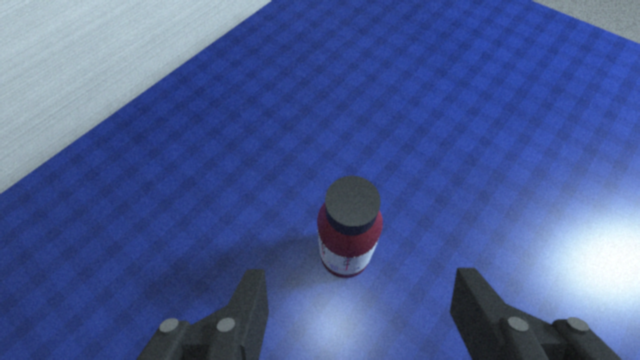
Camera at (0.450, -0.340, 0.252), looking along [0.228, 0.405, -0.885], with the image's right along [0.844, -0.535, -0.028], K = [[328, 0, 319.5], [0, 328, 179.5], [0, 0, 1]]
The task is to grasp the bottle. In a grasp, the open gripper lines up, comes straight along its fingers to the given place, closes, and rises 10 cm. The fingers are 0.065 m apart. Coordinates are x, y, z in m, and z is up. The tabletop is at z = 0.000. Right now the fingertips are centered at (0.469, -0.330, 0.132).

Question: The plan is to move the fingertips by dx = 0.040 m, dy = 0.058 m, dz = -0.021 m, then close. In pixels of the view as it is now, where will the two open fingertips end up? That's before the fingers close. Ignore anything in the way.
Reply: (289, 155) and (417, 153)

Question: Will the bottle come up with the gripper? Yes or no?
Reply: No
